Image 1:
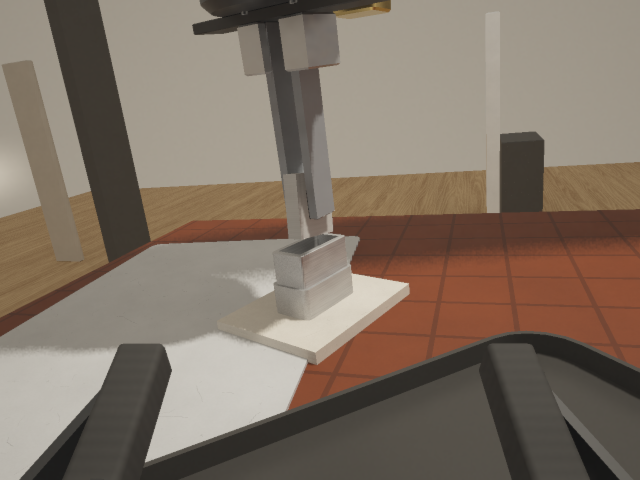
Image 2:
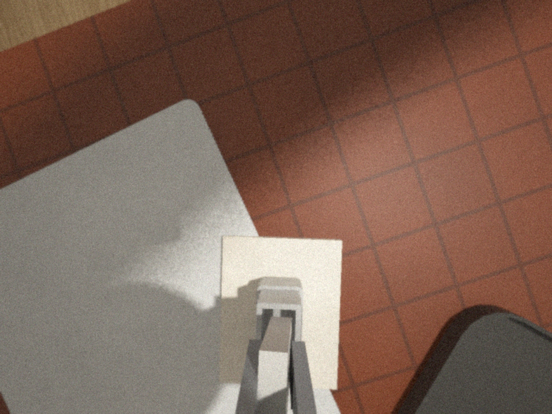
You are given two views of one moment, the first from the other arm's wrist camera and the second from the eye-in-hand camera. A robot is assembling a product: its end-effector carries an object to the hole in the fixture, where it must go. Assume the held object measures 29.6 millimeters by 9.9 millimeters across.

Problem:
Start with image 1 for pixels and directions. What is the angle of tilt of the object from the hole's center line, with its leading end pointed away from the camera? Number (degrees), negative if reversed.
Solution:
-8
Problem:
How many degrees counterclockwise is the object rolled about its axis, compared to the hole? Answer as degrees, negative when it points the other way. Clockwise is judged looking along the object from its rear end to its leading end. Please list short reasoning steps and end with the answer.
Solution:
Across its leading end, its midline runs from (305, 234) to (317, 235)
Matched to the hole, that would run from (305, 234) to (317, 235)
So it's rolled about 0°
So: 0
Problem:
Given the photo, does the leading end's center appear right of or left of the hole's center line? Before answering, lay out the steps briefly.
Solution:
Leading end at (311, 235), hole at (309, 243)
Gap along the axis ≈ 5.0 mm
Pushed straight in, it lands at (312, 243)
Its miss has a component of 3.1 px right
Scale that way ≈ 1.67 px/mm
Offset = 3.1 / 1.67 = 1.9 mm
So: Right
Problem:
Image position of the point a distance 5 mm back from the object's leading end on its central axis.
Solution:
(310, 226)
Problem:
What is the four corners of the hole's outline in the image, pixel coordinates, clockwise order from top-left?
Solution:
(278, 251), (317, 233), (338, 236), (300, 254)
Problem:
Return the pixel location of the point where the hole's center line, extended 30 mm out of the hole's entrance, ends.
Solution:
(303, 194)
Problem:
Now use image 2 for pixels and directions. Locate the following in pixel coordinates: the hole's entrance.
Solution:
(277, 345)
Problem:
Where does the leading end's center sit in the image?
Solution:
(280, 349)
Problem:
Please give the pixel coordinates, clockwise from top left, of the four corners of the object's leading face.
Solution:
(271, 316), (291, 317), (289, 383), (269, 381)
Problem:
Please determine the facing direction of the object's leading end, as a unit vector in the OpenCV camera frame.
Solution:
[0.10, 0.11, 0.99]
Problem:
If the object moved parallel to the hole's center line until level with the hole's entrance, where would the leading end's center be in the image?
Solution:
(280, 343)
